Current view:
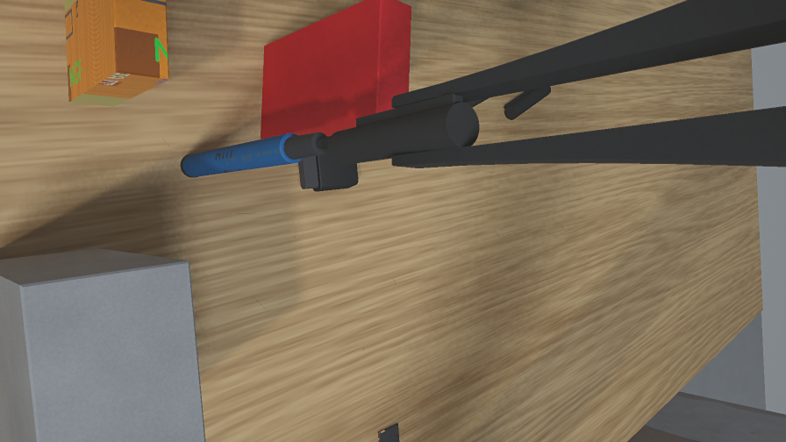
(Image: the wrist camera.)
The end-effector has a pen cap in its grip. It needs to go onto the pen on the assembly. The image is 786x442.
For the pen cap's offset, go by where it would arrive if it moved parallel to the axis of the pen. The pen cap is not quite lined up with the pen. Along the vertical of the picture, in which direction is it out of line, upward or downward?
Downward
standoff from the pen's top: 0.7 mm
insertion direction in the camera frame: [-0.68, 0.00, 0.74]
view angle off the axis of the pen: 38 deg
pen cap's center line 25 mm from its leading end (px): (387, 139)
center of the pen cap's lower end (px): (341, 148)
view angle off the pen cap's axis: 32 deg
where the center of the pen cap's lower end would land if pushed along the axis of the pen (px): (340, 148)
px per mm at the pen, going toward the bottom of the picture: 3.2
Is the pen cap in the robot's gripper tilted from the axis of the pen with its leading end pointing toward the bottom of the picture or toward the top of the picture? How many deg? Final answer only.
1 deg down
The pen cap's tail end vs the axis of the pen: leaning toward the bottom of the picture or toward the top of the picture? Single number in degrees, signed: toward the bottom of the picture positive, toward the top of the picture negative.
-1
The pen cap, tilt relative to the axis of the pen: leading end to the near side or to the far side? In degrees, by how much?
6 deg to the far side
